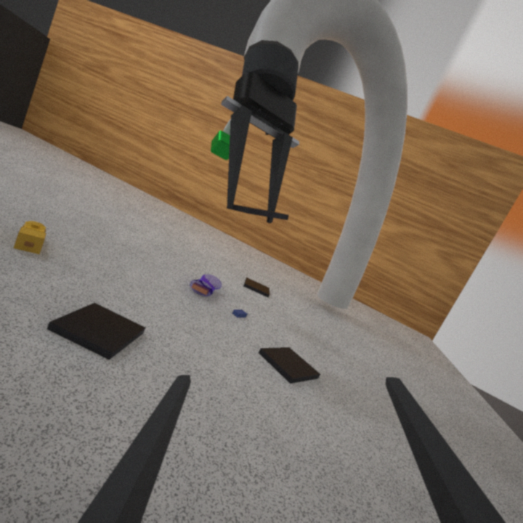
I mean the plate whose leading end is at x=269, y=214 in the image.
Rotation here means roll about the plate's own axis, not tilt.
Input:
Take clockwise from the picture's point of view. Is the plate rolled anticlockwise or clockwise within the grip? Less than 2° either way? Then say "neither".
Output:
Anticlockwise
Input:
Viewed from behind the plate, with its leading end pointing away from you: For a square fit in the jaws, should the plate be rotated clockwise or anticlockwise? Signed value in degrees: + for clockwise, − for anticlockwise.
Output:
-10.2
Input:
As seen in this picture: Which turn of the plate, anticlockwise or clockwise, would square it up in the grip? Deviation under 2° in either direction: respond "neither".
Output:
Clockwise
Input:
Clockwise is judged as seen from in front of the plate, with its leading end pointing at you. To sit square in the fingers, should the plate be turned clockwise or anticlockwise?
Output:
Clockwise
